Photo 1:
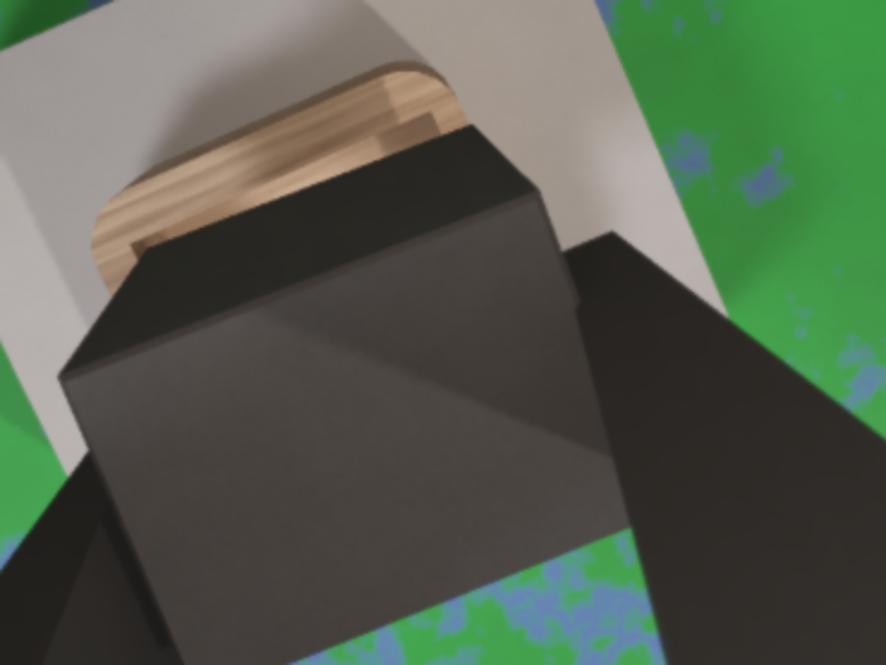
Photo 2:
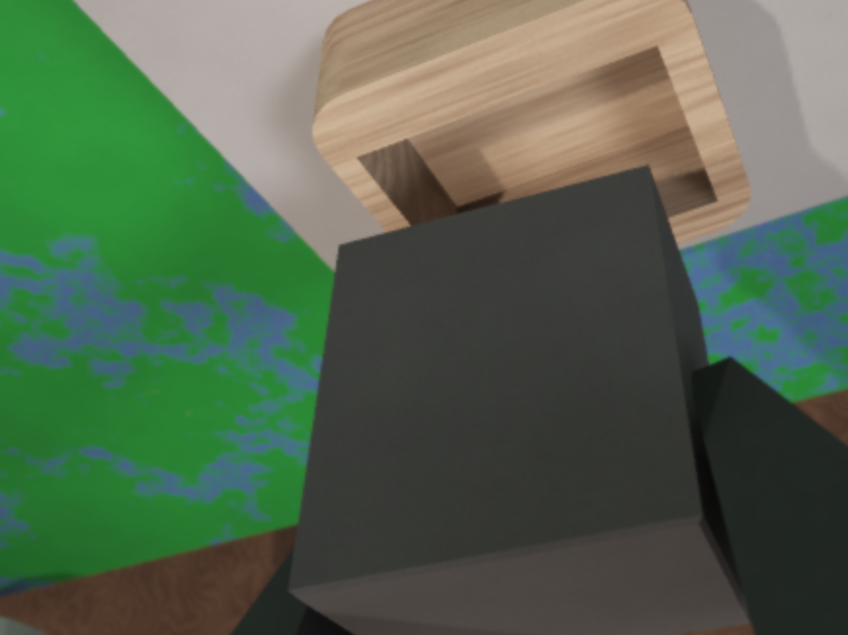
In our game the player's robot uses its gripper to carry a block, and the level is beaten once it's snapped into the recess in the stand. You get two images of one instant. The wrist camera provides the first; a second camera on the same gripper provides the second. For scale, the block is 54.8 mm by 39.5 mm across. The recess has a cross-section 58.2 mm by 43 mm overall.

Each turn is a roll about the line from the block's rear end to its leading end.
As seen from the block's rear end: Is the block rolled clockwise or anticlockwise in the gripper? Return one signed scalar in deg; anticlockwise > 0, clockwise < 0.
-4.2
